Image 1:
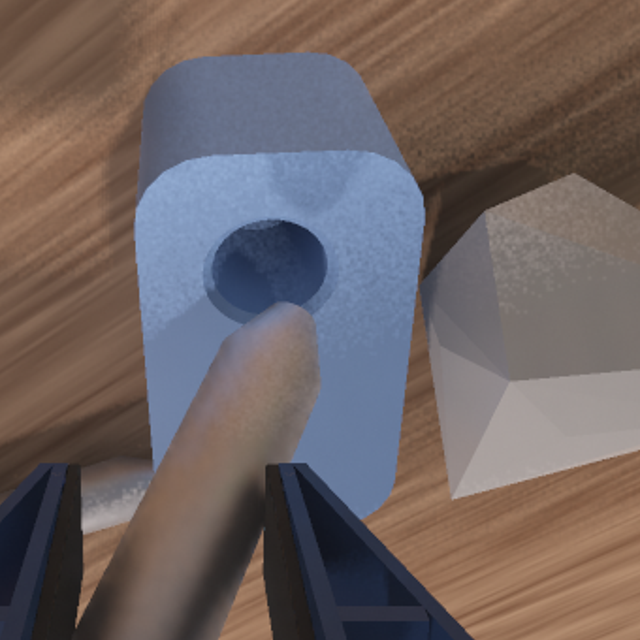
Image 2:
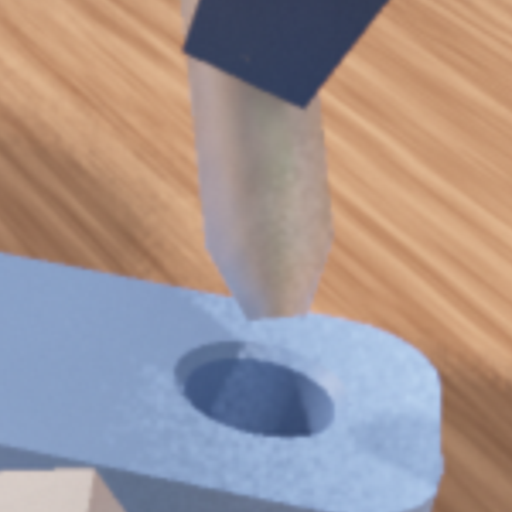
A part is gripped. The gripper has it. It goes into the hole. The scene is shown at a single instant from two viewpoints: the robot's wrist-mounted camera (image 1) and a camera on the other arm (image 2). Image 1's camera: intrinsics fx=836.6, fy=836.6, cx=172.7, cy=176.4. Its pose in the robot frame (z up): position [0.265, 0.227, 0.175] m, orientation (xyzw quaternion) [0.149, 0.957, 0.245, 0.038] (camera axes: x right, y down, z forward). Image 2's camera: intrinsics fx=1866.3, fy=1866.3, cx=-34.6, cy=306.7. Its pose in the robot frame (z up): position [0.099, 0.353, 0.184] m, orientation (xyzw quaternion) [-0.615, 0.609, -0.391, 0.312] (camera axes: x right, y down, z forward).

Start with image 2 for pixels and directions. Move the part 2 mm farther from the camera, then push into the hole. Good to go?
Not yet. Tilt the part's rear end 18° right and 28° closer to the camera, pivoting on its tip. Then make that move, and push it straight in.
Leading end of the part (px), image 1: (293, 317)
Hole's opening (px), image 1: (270, 274)
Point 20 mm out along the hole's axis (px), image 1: (286, 367)
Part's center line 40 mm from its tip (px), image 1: (160, 605)
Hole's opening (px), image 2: (261, 387)
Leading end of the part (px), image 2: (277, 318)
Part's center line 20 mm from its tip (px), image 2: (258, 134)
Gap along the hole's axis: 10 mm
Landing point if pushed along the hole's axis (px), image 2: (260, 396)
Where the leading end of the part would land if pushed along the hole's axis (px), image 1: (284, 273)
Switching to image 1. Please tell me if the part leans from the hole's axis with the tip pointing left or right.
Right
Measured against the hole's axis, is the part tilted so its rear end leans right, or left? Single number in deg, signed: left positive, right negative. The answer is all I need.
30
